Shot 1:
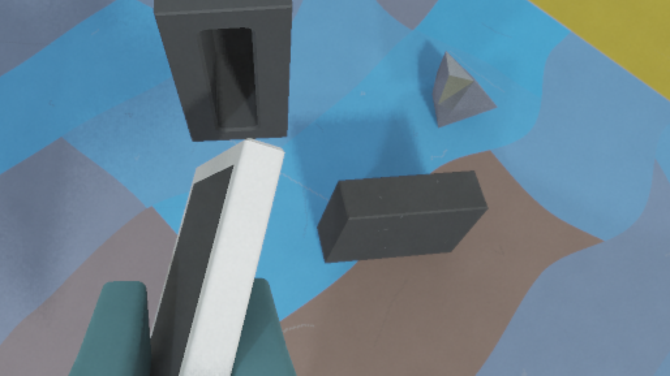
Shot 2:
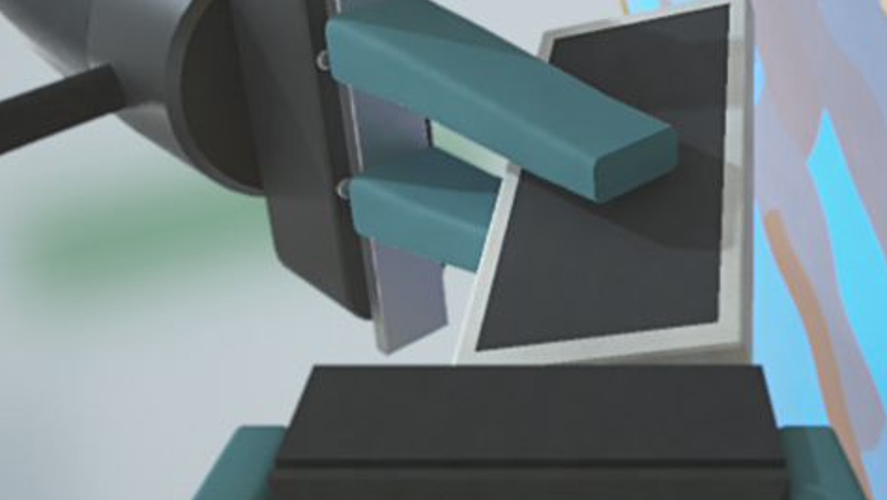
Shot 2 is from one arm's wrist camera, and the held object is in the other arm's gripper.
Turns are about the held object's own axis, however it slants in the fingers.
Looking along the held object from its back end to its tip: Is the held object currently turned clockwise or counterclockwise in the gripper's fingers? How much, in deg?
clockwise, 13°
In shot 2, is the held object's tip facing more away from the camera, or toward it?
toward
